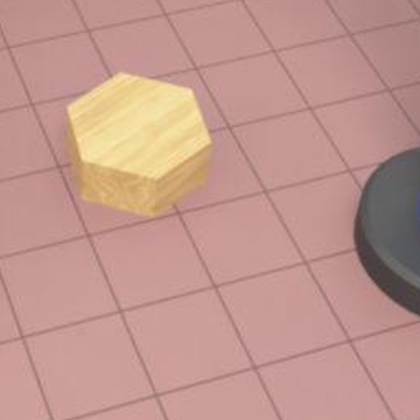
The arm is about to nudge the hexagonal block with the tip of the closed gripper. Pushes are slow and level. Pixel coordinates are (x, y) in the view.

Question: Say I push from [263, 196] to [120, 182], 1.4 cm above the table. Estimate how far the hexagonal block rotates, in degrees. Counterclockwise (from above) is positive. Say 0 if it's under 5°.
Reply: -34
